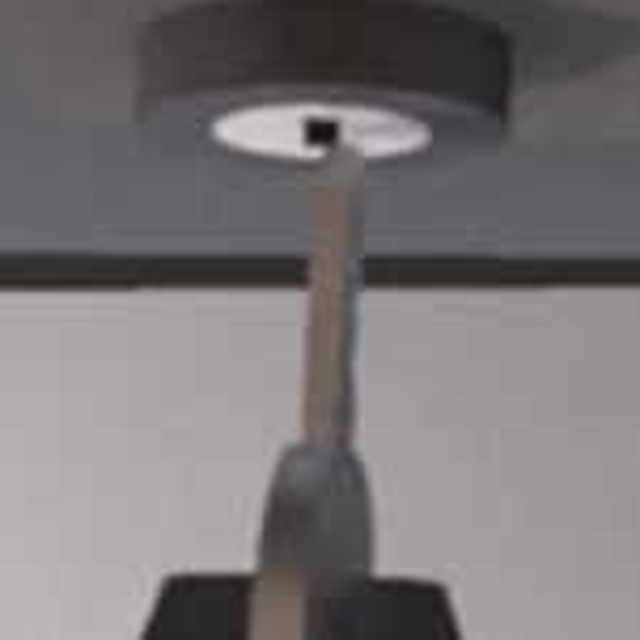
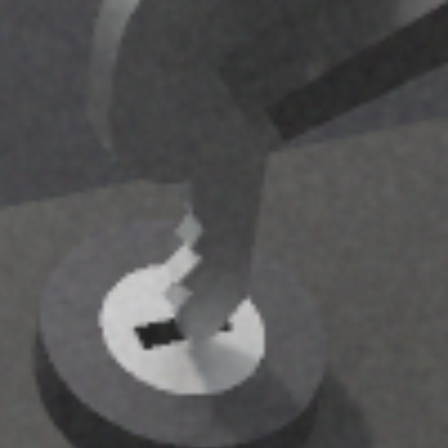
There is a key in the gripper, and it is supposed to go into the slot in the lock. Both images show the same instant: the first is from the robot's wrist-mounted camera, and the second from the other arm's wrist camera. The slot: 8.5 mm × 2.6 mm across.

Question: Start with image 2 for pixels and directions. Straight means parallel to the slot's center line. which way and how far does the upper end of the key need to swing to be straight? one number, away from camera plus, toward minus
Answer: -2°
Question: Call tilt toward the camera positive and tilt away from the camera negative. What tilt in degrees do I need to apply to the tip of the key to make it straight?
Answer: -2°
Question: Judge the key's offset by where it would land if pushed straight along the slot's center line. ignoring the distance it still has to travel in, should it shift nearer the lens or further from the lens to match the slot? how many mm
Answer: further from the lens, 1.1 mm
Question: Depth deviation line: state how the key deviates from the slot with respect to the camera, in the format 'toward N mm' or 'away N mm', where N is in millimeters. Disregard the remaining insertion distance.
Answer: toward 1.1 mm
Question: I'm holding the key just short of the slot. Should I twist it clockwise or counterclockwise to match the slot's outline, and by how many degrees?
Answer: Clockwise, 10 degrees.
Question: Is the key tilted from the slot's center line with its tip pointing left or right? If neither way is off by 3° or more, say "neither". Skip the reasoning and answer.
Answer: neither
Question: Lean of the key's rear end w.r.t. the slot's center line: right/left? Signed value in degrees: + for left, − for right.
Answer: 1
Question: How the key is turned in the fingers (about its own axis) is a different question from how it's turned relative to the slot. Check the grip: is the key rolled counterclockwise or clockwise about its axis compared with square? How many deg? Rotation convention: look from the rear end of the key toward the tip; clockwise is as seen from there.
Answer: Counterclockwise, 10°
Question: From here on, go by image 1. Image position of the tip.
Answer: (344, 148)
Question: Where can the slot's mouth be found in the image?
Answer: (321, 132)
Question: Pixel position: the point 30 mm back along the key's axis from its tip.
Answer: (318, 608)
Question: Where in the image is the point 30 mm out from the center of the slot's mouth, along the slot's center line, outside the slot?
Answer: (308, 592)
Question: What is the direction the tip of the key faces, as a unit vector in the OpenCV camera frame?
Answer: [0.06, -1.00, 0.01]
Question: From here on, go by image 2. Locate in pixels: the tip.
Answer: (195, 332)
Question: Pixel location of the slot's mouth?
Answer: (182, 328)
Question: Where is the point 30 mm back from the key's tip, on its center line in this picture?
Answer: (236, 55)
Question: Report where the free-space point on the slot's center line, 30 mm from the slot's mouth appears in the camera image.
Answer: (224, 61)
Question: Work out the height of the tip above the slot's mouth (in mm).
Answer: 1.1 mm
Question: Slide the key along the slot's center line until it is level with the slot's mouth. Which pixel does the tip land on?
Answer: (194, 341)
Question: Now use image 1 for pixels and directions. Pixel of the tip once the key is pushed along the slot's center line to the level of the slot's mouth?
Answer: (345, 131)
